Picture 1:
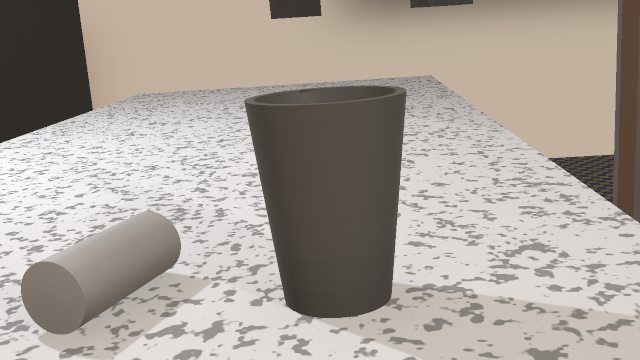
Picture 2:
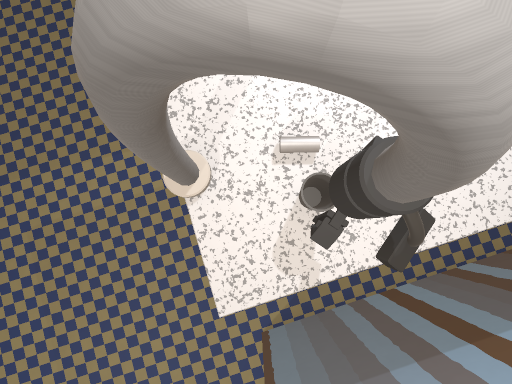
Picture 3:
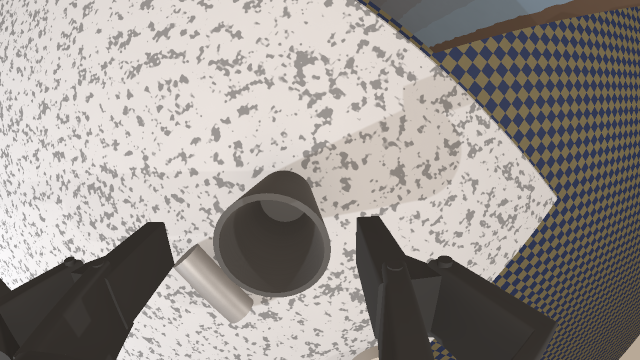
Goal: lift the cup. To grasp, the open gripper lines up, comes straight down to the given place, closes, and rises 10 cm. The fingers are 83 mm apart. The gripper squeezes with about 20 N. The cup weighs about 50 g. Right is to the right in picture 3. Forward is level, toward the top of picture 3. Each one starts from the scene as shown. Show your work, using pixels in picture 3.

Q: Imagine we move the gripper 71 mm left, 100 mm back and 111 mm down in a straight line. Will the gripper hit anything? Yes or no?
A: Path of the gripper's tip: (257, 245) to (211, 281)
Height above the table: 118 mm to 7 mm
After 48 mm, a finger hits the cup at (324, 243).
Answer: Yes

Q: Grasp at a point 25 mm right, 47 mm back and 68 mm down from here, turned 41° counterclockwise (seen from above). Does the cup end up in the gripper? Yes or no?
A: Open fingertips: (274, 291) and (362, 220)
Their height above the table: 50 mm
Way in: clear.
The fingers overlap it by 36 mm from their tips.
They meet a corner or a slope.
That's too steep for friction to hold.
Answer: No

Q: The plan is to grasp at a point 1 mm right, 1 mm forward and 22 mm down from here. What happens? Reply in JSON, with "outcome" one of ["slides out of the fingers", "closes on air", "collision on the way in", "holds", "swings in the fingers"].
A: Open fingertips: (187, 222) and (351, 218)
Their height above the table: 96 mm
Way in: clear.
Between the pads: nothing. They close 9 mm short of it.
Answer: {"outcome": "closes on air"}

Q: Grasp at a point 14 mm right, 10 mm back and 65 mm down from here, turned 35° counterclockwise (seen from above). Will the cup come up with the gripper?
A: Open fingertips: (249, 244) and (351, 170)
Their height above the table: 52 mm
Way in: a finger hits the cup at (231, 279).
Answer: No.

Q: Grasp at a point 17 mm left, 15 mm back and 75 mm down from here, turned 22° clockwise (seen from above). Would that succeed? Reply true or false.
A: Open fingertips: (197, 192) and (311, 230)
Their height above the table: 42 mm
Way in: a finger hits the cup at (327, 267).
Answer: false
